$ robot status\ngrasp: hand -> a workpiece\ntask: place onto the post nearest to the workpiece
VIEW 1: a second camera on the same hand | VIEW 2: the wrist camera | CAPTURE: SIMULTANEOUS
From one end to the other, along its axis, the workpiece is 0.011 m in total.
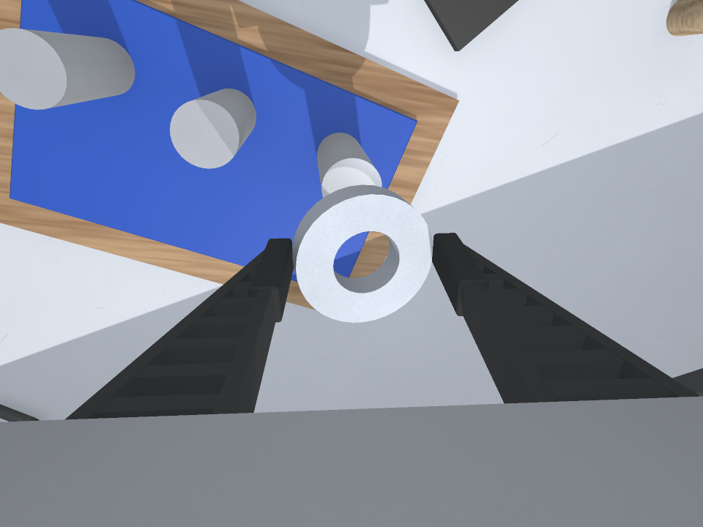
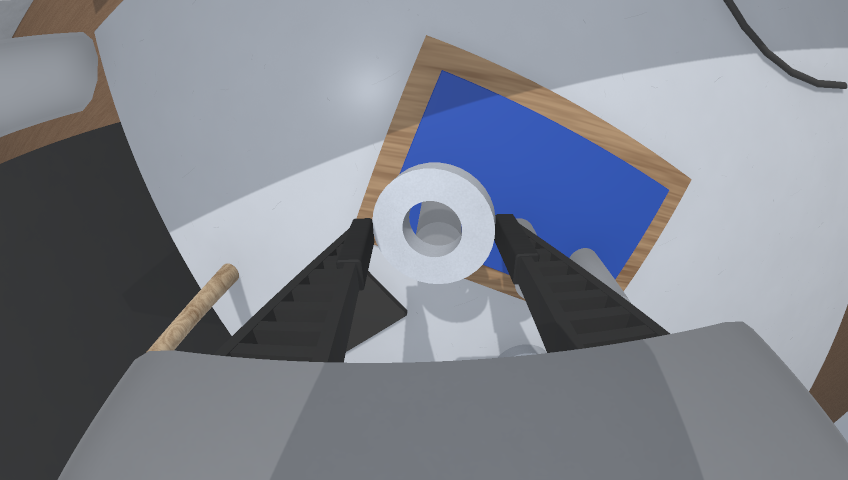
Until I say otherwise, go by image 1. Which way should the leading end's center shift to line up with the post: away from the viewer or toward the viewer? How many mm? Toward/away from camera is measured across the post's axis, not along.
Toward, 17.1 mm
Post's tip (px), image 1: (352, 188)
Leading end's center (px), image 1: (358, 249)
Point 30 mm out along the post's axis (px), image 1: (362, 217)
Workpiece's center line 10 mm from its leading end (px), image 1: (366, 262)
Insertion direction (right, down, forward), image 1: [-0.10, -0.44, 0.89]
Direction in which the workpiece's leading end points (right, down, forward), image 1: [-0.25, -0.44, 0.86]
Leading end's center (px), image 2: (436, 219)
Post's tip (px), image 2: (438, 244)
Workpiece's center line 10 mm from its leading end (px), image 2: (432, 229)
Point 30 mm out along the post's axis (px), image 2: (437, 279)
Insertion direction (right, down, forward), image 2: [0.06, -0.43, 0.90]
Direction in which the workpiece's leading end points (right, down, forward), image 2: [0.20, -0.41, 0.89]
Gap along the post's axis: 14.1 mm
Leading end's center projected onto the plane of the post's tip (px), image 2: (437, 207)
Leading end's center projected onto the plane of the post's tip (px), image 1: (354, 234)
